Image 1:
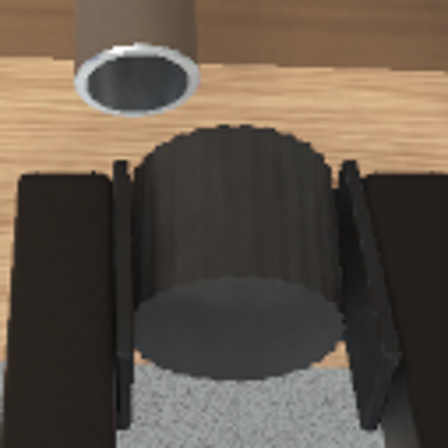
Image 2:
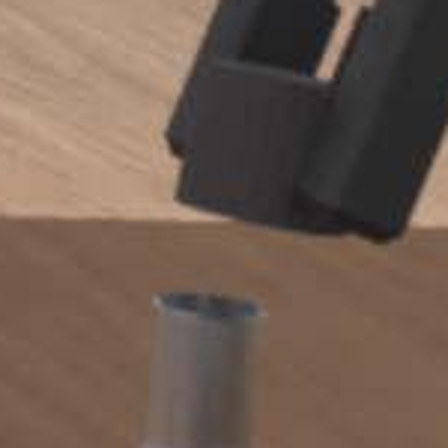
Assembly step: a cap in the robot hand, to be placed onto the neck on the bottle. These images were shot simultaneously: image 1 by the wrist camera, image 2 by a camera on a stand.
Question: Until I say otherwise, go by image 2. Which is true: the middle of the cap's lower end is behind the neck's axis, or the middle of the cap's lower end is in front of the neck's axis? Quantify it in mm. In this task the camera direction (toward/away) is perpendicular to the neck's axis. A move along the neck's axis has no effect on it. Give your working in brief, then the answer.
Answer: Image 2: leading end at [260, 217], neck at [211, 304]
Image 1: leading end at [230, 188], neck at [137, 84]
Let g be the gap along the axis, d the offset away from image 2's camera, and s the offset to the right in image 2
s ≈ 3.9 mm
In image 2 it looks 9.2 mm out along the axis: 0.97 g + 0.22 d = 9.2
In image 1 it looks 7.8 mm across the axis (right is positive): -0.84 d + 0.54 s = 7.8
Solving: g = 11.0 mm, d = -6.8 mm
Answer: In front, 6.8 mm

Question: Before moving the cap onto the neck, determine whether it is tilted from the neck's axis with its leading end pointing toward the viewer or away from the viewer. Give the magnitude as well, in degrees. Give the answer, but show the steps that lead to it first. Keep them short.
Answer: If it were straight, the cap would be seen about 79° from end-on
It's seen about 85° from end-on
Its tail end leans 85 - 79 = 6° away from the viewer, so its leading end points toward the viewer
Answer: Toward, 6 deg

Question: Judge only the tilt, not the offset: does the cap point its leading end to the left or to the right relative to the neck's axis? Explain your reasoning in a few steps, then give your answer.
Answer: Leading end at [260, 217]
10 mm back along its center line: [280, 119]
If it were straight, that would be at [272, 119]
The difference has a component of 8.7 px to the right
At about 10.1 px/mm, that's 8.7 / 10.1 = 0.9 mm
Its tail end leans asin(0.9 / 10) = 5° that way, so its leading end points to the left
Answer: Left
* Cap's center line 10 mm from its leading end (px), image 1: [233, 286]
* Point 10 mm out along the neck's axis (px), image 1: [140, 180]
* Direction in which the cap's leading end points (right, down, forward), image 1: [0.05, -0.85, 0.52]
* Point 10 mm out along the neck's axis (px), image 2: [222, 209]
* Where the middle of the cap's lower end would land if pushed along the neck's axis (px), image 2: [248, 324]
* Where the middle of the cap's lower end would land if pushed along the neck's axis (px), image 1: [222, 82]
